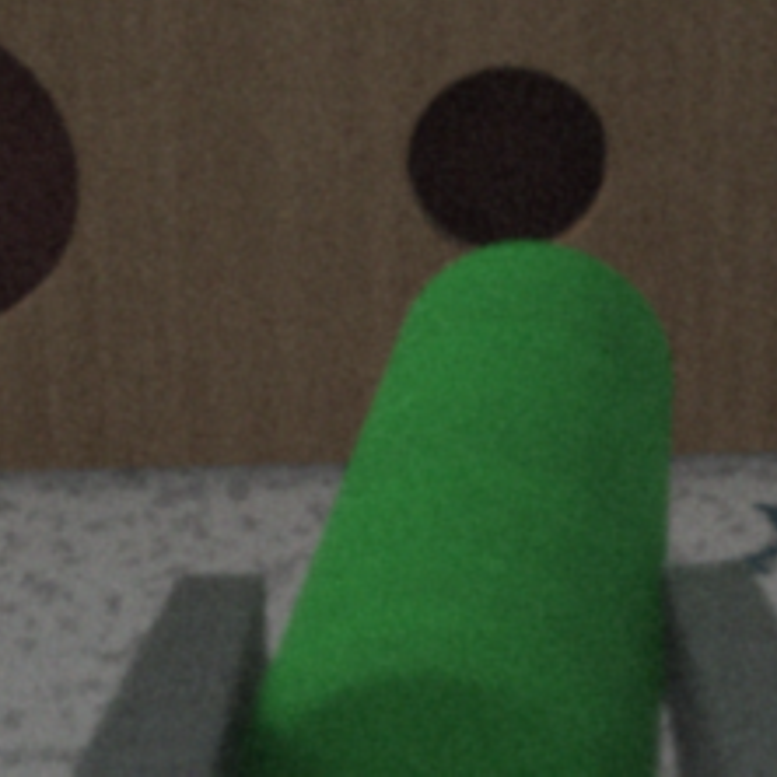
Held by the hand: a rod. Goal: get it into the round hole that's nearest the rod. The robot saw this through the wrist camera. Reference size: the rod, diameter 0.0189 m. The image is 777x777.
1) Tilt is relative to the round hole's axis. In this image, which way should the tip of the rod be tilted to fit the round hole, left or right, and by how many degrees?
Left, 8.2 degrees
